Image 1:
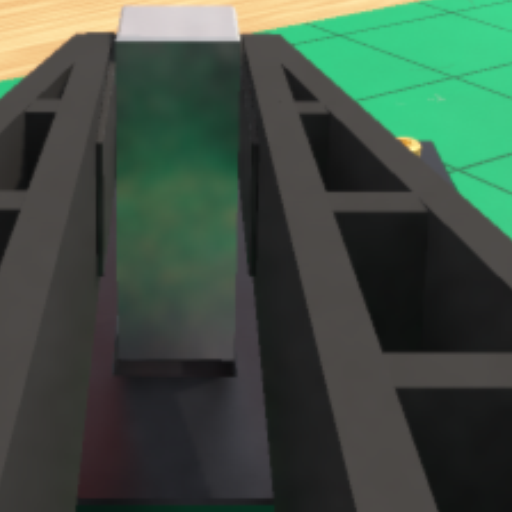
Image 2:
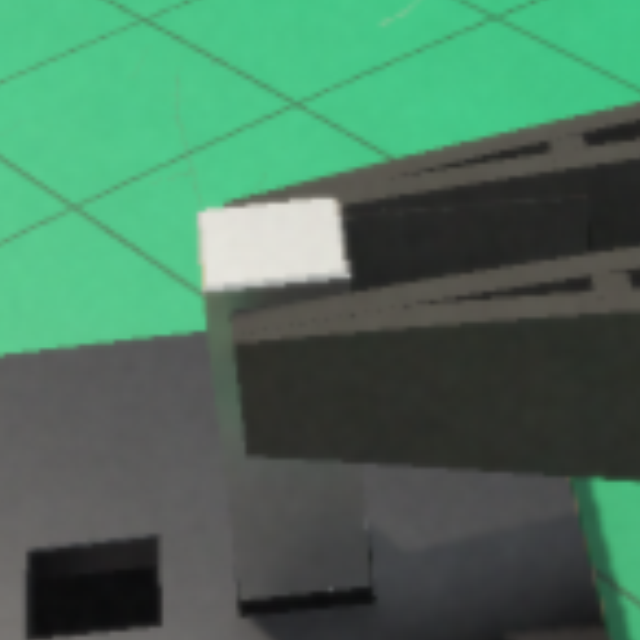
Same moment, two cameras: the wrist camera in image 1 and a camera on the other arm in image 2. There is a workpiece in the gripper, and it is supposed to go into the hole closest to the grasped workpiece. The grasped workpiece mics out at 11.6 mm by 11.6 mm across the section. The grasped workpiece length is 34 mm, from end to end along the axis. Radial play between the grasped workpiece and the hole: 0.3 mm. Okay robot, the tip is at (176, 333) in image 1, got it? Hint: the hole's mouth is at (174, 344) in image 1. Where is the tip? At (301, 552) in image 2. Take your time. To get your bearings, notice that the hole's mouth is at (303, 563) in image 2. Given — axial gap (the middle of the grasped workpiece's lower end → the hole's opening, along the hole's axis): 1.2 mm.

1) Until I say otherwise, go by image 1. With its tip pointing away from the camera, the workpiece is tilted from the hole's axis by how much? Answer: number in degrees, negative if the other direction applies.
0

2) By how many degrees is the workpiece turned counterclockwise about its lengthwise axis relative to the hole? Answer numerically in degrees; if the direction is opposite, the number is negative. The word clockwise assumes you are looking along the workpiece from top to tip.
0
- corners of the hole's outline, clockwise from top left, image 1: (118, 315), (231, 316), (235, 376), (113, 375)
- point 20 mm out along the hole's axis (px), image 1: (176, 165)
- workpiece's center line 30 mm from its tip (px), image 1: (177, 57)
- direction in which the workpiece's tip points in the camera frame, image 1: [-0.01, 0.97, 0.25]
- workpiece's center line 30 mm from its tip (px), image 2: (275, 279)
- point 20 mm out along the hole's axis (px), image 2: (287, 387)
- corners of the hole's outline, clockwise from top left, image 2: (233, 526), (364, 512), (376, 601), (240, 616)
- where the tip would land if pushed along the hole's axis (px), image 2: (302, 562)
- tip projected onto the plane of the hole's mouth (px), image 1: (176, 343)
